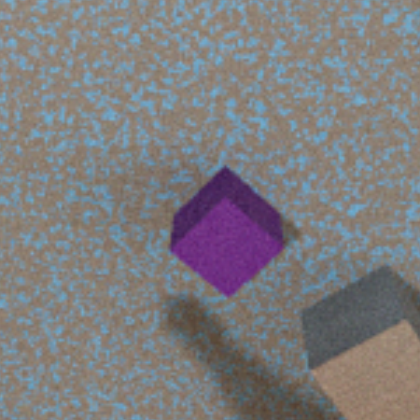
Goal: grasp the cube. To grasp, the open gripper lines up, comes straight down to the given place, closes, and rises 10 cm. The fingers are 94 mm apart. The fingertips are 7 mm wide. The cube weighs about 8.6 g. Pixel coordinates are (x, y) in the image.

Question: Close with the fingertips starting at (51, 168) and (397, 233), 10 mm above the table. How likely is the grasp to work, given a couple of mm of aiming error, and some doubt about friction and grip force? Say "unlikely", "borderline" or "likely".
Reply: borderline
